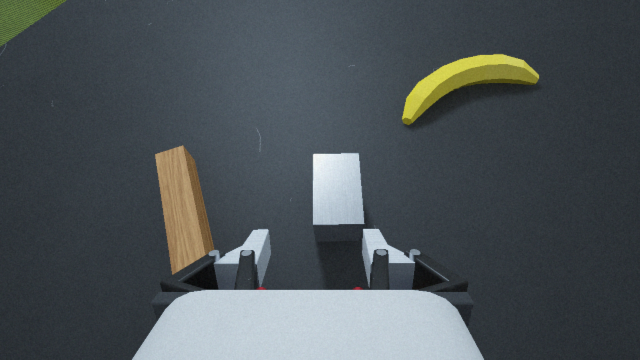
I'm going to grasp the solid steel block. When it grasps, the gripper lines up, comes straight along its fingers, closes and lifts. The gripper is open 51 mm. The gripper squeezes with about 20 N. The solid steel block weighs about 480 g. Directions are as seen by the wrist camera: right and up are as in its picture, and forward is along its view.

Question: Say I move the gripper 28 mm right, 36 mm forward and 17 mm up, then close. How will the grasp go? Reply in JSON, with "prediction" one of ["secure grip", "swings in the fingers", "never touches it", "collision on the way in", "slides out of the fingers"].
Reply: {"prediction": "collision on the way in"}
